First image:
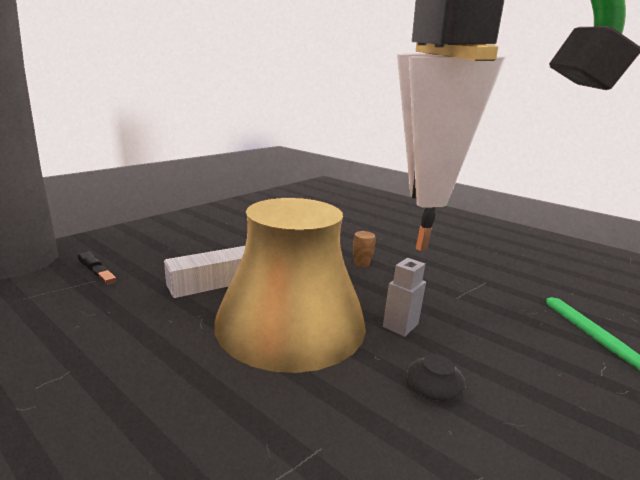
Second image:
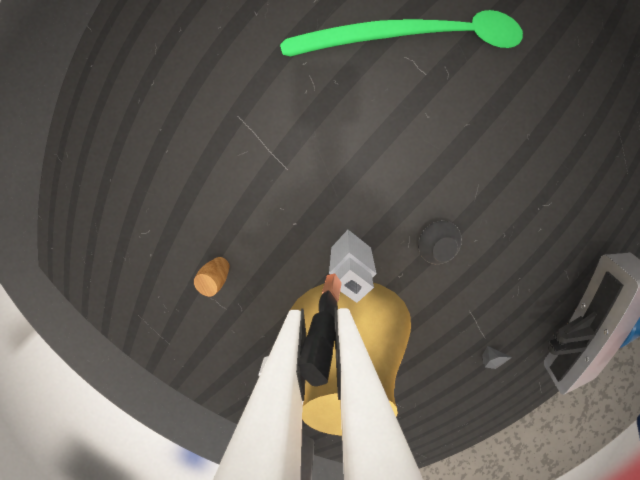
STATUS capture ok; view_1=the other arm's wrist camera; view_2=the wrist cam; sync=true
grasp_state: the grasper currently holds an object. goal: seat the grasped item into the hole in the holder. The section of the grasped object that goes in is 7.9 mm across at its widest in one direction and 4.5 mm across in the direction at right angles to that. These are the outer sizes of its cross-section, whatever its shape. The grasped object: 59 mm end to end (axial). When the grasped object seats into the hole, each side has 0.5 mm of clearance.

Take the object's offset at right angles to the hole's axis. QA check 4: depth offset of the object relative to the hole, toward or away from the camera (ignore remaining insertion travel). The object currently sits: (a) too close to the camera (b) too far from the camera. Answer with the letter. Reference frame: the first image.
b
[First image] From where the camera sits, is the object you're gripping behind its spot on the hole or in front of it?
Behind
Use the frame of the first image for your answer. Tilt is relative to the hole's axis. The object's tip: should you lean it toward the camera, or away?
away
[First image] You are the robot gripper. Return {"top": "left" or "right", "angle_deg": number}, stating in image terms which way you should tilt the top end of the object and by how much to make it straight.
{"top": "left", "angle_deg": 2.1}
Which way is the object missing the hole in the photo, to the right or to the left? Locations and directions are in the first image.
It's missing it to the right.
